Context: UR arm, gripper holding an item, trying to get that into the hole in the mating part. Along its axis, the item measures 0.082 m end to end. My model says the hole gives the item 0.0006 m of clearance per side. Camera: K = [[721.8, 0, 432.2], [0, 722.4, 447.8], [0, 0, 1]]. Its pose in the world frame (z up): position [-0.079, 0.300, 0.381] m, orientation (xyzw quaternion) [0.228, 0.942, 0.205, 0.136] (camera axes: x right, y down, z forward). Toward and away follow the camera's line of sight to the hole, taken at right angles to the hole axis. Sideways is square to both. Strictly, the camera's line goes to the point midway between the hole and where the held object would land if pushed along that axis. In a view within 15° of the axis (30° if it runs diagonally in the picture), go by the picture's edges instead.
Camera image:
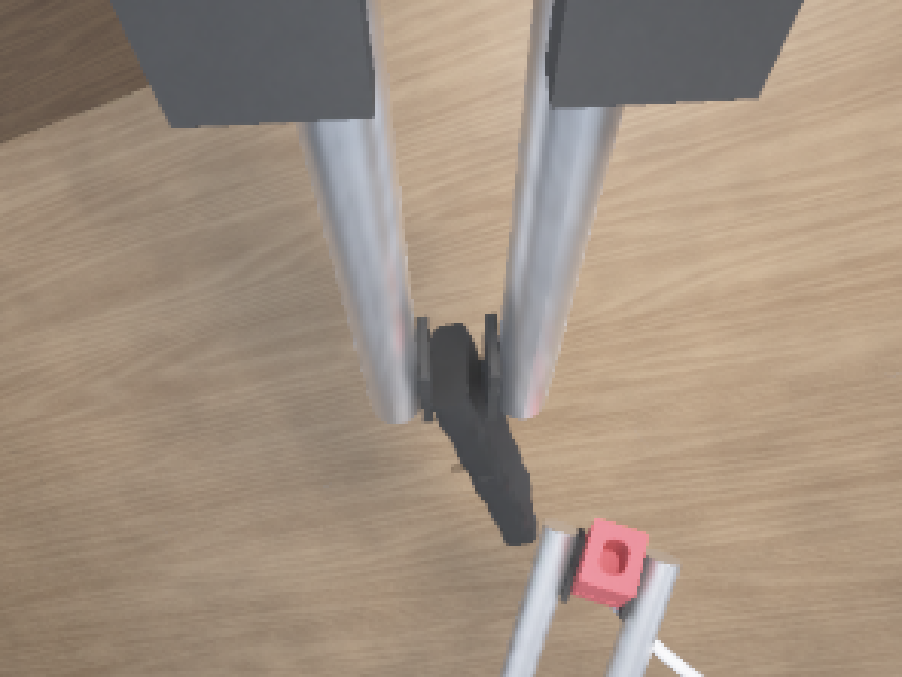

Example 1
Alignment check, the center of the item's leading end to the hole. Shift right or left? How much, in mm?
right, 26 mm
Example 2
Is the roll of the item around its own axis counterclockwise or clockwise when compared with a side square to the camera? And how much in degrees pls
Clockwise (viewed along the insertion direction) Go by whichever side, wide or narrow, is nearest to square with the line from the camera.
clockwise, 19.1 degrees
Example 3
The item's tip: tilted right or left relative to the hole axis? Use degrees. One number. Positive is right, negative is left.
+20.0
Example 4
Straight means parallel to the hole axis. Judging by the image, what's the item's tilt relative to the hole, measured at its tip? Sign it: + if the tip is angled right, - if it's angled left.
20.0°
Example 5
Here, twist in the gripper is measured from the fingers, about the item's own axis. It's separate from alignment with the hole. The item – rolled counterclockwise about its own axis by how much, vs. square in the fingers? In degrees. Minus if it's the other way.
-1.8
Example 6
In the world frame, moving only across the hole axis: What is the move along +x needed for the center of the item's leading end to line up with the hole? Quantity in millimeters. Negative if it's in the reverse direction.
-21
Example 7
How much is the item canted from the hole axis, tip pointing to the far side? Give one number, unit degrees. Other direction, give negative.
-0.7
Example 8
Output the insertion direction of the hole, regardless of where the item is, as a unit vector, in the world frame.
[0.43, 0.61, -0.67]
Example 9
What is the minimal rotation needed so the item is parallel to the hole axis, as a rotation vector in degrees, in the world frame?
[-14, -5, -14]
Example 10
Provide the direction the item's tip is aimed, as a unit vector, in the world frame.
[0.21, 0.83, -0.52]
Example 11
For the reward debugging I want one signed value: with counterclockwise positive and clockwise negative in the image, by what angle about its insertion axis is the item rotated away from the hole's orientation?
19.7°
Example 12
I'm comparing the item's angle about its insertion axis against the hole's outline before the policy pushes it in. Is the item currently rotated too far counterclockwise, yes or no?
Yes.
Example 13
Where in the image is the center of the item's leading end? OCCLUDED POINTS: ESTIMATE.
[527, 528]
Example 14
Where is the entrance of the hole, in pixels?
[614, 556]
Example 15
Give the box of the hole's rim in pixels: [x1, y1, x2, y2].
[600, 538, 628, 575]
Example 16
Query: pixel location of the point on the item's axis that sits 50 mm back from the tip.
[486, 443]
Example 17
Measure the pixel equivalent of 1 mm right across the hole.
3.4
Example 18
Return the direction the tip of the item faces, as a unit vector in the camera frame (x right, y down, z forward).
[0.31, 0.52, 0.80]
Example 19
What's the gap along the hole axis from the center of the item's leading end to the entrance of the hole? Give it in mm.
Can't tell exactly at this size: probably 0 to 10 mm. A closer look would help.
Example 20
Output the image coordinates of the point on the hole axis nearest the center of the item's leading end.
[615, 555]
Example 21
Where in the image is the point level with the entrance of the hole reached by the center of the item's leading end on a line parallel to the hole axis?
[527, 530]
